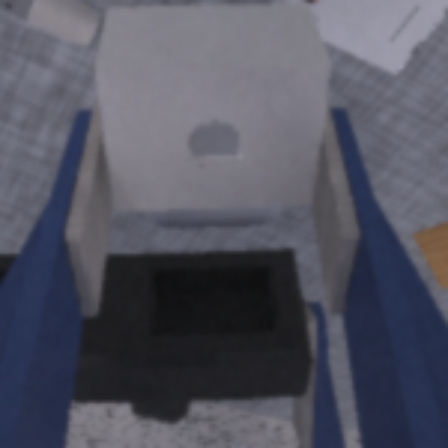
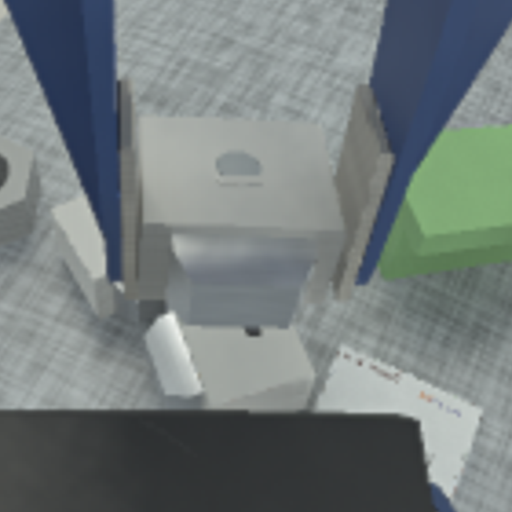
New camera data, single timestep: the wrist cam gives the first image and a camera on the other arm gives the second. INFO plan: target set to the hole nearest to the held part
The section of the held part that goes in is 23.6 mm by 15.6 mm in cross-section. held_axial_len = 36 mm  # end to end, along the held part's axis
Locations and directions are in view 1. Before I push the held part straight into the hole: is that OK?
Yes. It's lined up and straight, so guide it straight in.
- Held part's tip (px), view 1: [211, 205]
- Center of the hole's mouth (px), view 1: [213, 298]
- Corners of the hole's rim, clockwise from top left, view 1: [153, 268], [271, 264], [279, 330], [151, 334]
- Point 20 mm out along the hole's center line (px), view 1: [213, 234]
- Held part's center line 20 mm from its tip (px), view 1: [211, 117]
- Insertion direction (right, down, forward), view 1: [0.01, 0.81, 0.59]
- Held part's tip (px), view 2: [243, 306]
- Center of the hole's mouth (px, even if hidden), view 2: [259, 458]
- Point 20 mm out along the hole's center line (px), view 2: [249, 346]
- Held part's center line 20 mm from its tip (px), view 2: [233, 218]
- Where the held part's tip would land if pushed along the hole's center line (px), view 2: [257, 457]
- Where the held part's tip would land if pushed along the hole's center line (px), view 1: [212, 299]
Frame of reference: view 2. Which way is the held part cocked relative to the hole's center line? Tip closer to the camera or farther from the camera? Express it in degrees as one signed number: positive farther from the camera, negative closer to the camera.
0.0
